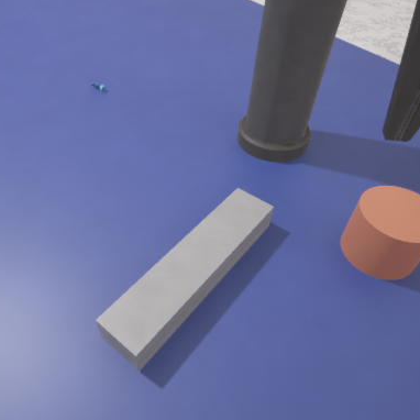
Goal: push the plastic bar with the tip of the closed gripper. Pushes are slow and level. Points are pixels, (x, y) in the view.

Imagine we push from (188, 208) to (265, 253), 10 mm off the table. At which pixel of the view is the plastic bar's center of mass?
(195, 265)

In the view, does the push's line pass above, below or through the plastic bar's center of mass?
Above it

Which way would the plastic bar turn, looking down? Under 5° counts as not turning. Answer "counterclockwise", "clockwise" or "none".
clockwise
